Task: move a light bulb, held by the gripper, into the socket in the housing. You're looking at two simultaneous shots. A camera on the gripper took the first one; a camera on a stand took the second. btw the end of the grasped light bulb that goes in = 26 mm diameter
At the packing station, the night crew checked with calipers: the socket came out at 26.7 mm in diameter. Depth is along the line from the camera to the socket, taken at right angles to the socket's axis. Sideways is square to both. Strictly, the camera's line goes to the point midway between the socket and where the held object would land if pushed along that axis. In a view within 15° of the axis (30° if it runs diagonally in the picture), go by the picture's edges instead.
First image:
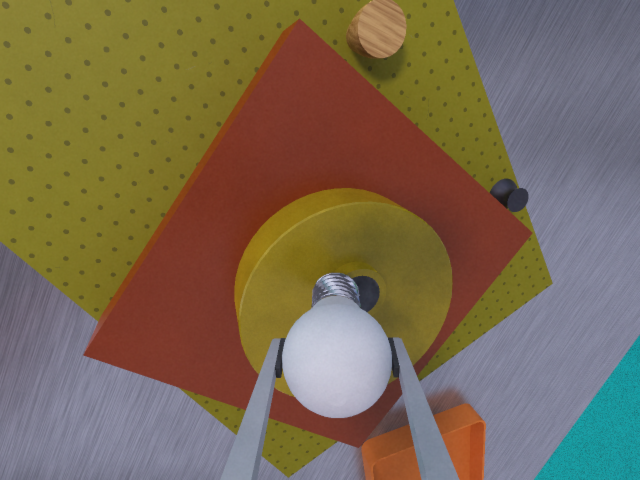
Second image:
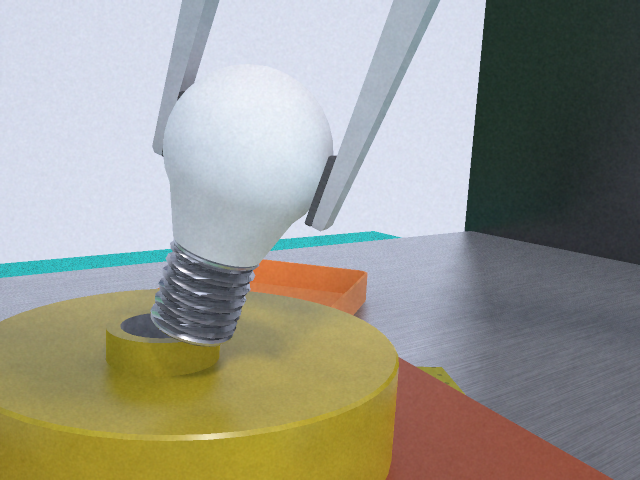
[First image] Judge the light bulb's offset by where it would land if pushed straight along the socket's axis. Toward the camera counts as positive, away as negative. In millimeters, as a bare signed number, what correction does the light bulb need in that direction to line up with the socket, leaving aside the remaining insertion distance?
-15.4
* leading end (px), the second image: [191, 325]
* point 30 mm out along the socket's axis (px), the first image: [380, 324]
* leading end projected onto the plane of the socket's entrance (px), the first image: [333, 287]
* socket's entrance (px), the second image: [164, 324]
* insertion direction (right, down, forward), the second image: [-0.05, 0.98, 0.18]
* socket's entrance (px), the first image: [358, 296]
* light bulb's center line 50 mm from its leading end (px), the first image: [336, 350]
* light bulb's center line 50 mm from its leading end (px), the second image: [243, 167]
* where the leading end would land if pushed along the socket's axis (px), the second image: [191, 340]
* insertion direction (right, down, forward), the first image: [-0.28, -0.35, 0.90]
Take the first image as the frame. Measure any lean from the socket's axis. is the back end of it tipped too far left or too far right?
left
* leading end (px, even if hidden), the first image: [335, 291]
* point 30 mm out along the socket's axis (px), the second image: [165, 231]
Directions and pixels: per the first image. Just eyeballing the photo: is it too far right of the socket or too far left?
It's too far left.
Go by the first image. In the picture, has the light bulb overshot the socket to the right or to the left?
It has overshot to the left.
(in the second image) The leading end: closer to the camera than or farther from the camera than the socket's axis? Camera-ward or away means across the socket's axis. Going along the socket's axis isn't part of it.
closer
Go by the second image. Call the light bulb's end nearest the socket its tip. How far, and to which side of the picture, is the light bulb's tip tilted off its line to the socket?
15° to the left
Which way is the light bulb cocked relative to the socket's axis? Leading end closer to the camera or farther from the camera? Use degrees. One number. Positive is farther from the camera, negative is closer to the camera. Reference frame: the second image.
+10
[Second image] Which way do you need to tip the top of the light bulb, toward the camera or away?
away
